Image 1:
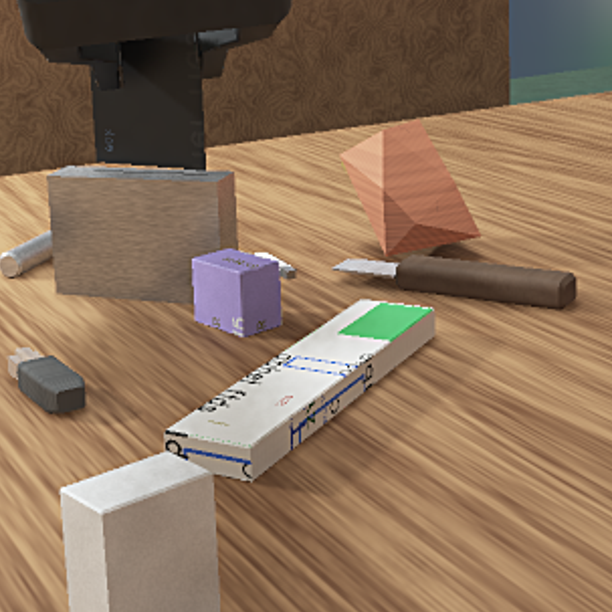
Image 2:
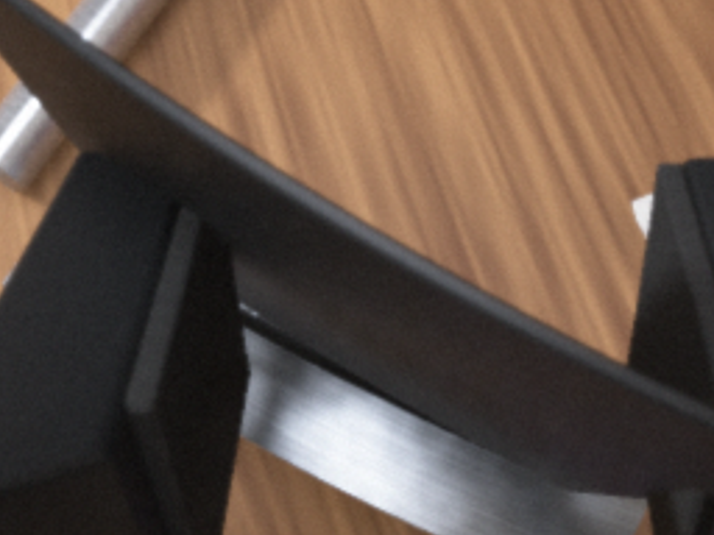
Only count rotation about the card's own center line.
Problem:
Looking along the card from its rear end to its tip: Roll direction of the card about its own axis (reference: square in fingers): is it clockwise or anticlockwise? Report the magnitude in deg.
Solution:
31° clockwise
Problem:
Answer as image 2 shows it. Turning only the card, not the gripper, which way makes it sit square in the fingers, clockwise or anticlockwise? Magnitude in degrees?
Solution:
31° anticlockwise
